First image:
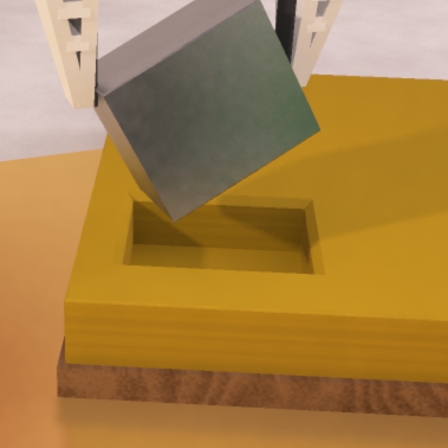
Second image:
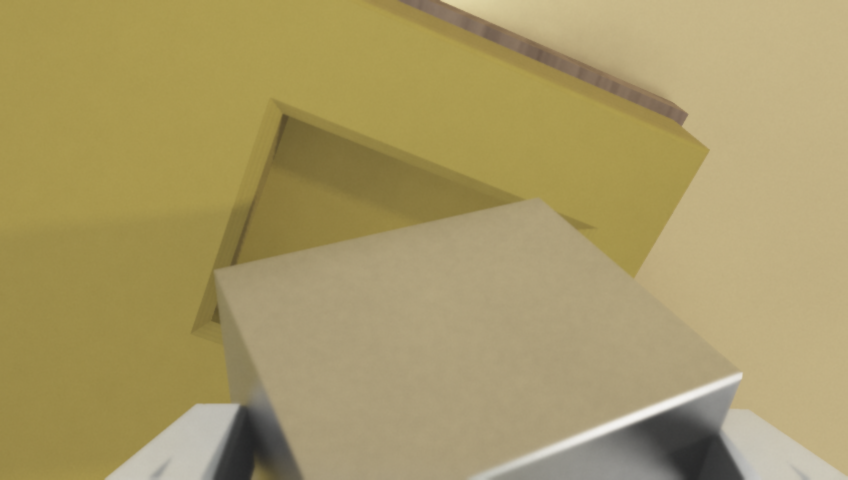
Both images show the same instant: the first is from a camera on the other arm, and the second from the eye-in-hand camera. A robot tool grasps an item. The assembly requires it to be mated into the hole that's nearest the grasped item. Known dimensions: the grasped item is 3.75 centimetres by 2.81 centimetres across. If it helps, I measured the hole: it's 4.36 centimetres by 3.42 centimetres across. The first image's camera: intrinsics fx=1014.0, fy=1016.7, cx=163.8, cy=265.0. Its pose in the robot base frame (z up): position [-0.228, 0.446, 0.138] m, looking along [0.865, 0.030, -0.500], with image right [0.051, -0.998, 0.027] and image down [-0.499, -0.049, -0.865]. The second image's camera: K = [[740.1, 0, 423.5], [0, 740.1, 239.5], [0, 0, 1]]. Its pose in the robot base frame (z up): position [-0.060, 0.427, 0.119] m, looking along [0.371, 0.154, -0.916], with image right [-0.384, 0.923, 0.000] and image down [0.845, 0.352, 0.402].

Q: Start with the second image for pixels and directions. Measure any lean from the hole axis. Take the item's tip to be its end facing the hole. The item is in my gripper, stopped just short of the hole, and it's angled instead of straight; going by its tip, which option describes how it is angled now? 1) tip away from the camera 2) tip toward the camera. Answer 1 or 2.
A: 2
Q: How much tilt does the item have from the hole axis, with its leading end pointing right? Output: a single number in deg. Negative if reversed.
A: -27.5
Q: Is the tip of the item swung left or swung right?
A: It's swung left.
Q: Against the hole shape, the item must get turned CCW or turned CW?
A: CW
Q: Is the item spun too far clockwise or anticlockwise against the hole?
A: anticlockwise
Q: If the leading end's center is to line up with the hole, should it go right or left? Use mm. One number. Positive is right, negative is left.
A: -0.5
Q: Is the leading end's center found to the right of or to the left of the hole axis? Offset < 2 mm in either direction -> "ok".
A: ok
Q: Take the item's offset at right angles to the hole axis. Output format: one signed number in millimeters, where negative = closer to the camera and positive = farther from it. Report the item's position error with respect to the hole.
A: -3.9
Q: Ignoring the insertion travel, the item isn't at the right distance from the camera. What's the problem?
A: It's too close to the camera.
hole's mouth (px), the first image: [218, 229]
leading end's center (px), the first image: [226, 161]
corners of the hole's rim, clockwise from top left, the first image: [133, 193], [305, 201], [315, 269], [121, 260]
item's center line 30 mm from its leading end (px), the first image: [165, 45]
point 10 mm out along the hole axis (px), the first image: [221, 191]
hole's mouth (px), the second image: [387, 282]
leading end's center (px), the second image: [386, 329]
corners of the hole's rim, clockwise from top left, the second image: [279, 117], [578, 235], [477, 421], [207, 327]
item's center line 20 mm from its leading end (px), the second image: [470, 454]
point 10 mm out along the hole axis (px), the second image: [384, 317]
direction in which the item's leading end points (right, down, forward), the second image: [-0.45, -0.52, 0.73]
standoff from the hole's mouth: 19.4 mm
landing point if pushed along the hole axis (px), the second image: [393, 258]
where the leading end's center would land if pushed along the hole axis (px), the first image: [221, 237]
